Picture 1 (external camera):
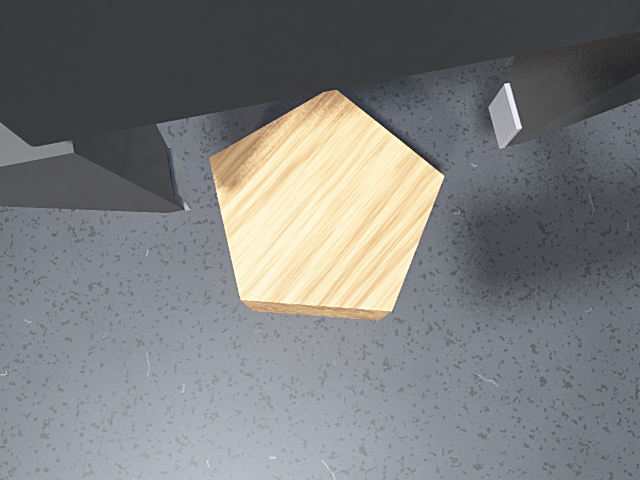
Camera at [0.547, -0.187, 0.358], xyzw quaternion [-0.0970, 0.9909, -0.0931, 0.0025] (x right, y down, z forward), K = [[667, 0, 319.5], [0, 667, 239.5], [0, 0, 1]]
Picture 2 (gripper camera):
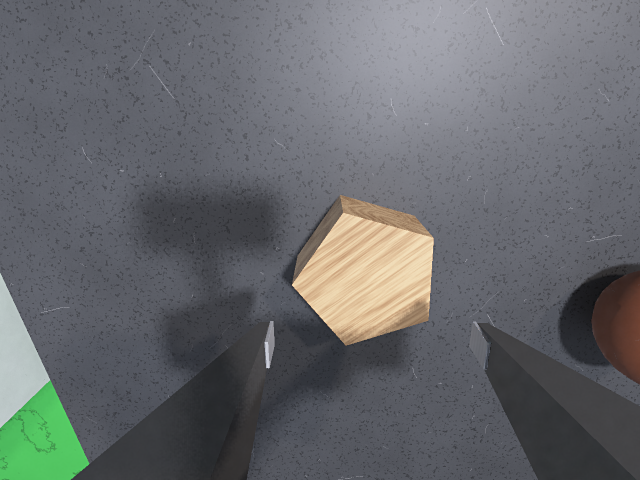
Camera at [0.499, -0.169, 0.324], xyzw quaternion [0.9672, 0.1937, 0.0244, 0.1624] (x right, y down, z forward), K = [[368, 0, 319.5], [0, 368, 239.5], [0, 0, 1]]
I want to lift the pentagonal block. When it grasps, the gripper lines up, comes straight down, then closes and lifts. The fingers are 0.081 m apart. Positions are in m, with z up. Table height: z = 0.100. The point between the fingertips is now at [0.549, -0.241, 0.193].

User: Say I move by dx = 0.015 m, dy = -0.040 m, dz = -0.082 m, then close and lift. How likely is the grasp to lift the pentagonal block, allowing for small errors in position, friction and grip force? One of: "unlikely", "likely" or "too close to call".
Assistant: unlikely

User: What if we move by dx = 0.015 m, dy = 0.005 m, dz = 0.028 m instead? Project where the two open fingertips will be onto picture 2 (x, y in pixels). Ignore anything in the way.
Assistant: [307, 383] and [546, 385]

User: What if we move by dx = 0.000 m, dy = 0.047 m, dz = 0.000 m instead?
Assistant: [317, 232] and [535, 232]

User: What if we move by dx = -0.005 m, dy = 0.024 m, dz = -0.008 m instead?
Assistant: [285, 272] and [482, 272]

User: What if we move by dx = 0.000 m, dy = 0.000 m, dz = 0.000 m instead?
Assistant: [274, 333] and [470, 333]
